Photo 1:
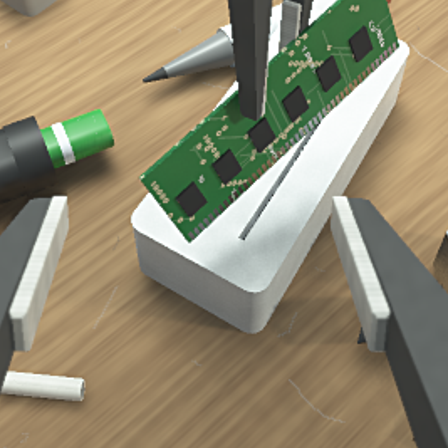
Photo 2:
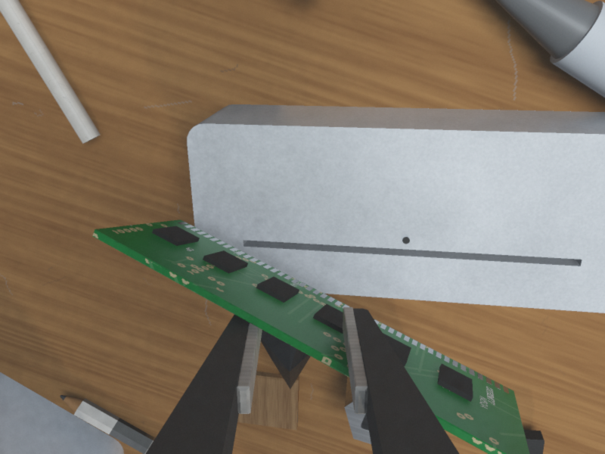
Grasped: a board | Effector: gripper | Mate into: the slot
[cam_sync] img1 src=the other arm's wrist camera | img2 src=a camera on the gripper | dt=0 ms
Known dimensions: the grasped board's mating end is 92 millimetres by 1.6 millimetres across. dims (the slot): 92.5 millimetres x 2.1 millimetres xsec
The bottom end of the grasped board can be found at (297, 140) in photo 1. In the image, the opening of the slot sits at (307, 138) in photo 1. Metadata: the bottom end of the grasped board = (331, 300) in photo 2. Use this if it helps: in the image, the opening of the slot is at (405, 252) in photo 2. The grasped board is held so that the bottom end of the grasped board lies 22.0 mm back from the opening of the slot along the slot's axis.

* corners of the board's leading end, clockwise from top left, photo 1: (192, 235), (391, 50), (395, 52), (195, 238)
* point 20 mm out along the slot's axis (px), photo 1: (312, 101)
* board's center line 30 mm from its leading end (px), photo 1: (267, 78)
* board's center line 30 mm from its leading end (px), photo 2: (294, 332)
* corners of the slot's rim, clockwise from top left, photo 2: (249, 240), (574, 258), (573, 265), (249, 246)
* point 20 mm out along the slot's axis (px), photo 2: (407, 288)
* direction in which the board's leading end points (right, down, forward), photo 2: [0.29, -0.07, 0.95]
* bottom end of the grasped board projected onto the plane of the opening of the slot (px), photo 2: (339, 260)
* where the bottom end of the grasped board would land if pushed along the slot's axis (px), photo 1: (292, 180)

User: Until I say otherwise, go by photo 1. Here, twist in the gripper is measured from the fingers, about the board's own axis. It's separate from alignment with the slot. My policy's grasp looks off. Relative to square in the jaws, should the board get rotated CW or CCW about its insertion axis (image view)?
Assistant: CCW

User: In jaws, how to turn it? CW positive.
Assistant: -23.9°

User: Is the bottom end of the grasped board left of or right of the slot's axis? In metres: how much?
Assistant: left, 0.0030 m

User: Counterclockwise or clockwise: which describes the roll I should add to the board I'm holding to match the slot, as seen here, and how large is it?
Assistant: Counterclockwise, 20.0°.

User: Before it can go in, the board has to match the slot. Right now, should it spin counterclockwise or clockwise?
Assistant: counterclockwise

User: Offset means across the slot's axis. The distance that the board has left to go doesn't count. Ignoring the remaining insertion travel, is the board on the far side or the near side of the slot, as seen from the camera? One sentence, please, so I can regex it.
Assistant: It is on the near side.

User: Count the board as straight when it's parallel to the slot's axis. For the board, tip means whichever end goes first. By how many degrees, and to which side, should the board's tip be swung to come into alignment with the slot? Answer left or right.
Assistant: 20.3 degrees, left

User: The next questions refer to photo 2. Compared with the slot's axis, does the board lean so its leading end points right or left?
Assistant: right

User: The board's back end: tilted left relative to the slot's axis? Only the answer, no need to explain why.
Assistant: yes
